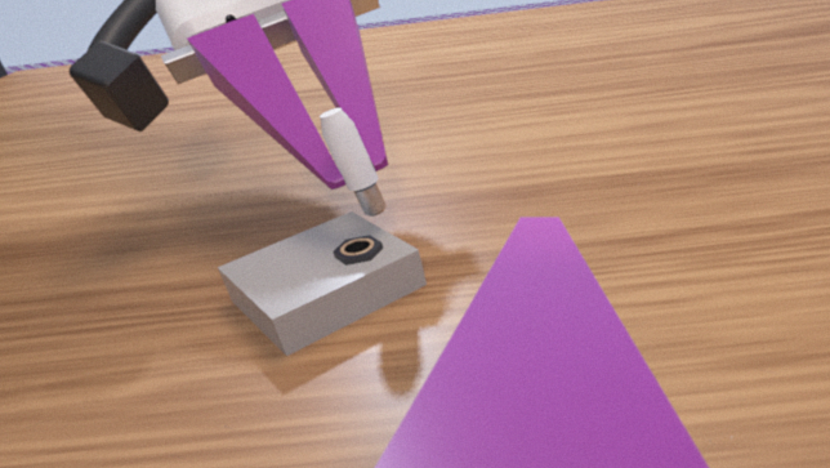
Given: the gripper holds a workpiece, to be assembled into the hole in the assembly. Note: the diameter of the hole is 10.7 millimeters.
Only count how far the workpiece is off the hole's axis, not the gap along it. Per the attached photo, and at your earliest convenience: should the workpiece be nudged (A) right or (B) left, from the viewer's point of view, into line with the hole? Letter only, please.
B
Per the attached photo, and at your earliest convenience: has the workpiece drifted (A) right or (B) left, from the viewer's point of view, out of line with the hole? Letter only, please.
A
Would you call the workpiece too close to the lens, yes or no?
No
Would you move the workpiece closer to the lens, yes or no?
Yes
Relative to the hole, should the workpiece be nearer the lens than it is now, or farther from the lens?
Nearer
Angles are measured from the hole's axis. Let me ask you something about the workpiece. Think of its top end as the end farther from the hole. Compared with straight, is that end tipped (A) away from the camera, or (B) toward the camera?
A
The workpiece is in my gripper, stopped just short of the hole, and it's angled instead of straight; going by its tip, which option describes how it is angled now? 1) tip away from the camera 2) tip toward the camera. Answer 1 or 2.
2
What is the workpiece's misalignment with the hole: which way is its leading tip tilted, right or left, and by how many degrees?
Right, 9 degrees
